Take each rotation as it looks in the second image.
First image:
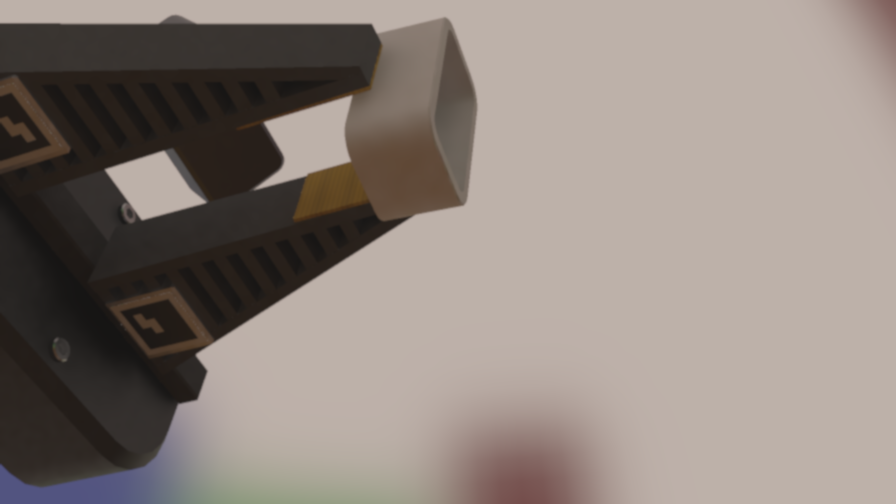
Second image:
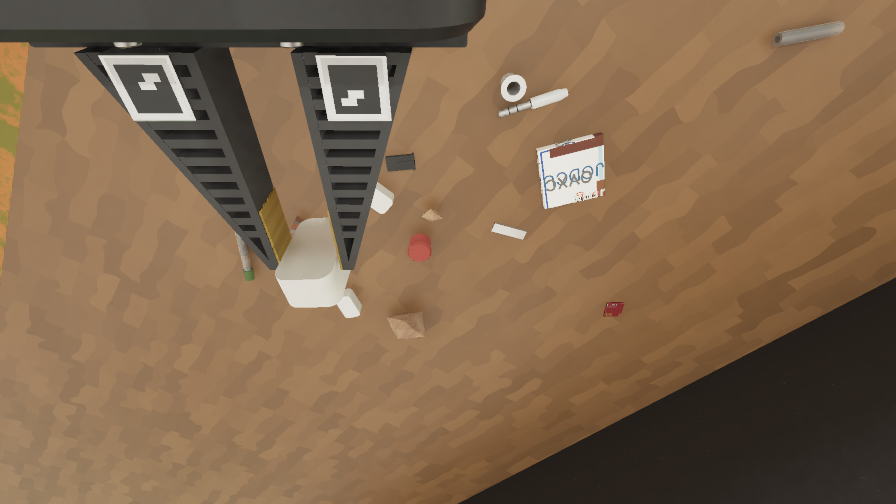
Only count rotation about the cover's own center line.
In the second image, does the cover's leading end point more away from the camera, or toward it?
Away

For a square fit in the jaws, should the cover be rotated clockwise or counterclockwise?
Counterclockwise
